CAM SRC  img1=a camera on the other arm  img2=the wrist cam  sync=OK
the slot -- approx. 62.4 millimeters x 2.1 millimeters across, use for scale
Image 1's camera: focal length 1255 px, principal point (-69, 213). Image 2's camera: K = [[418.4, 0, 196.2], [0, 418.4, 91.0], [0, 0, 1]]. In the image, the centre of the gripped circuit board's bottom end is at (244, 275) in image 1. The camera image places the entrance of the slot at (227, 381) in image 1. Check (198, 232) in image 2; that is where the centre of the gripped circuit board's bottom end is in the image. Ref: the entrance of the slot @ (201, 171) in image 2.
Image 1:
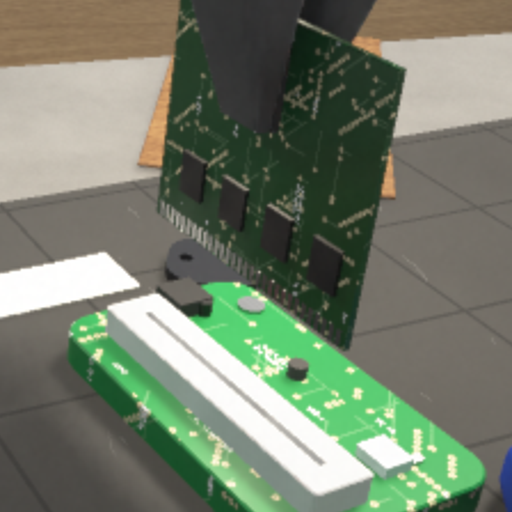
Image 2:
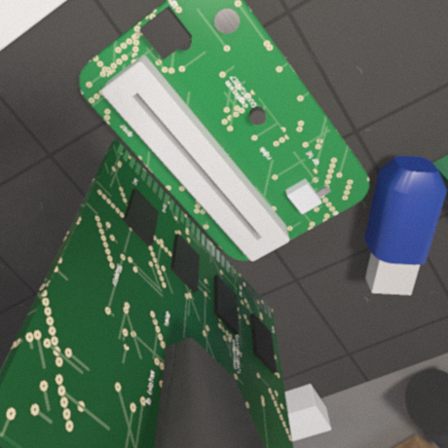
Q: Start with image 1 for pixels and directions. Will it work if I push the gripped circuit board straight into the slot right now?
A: Yes. It's lined up and straight, so push it straight in.

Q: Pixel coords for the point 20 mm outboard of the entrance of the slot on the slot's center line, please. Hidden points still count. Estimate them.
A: (239, 304)

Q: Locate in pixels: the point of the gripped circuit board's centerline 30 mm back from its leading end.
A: (263, 145)

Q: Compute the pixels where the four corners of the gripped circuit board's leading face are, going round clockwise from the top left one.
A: (159, 214), (164, 213), (345, 347), (339, 349)

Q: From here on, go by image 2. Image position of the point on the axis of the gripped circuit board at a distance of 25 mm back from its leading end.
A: (193, 322)

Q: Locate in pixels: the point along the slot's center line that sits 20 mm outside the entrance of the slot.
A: (199, 213)

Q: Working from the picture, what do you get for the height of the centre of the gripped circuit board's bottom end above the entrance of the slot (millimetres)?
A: 27.2 mm

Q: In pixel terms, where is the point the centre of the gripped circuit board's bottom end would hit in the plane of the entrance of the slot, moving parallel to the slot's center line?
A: (201, 171)

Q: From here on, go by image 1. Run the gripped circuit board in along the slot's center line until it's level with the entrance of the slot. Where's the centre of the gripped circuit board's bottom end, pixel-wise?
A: (227, 381)

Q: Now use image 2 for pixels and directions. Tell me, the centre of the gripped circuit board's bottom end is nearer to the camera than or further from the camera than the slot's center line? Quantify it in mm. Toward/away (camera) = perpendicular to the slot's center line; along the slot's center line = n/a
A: 0.0 mm

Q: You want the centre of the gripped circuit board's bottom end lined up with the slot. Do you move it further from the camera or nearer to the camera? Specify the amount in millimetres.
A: 0.0 mm
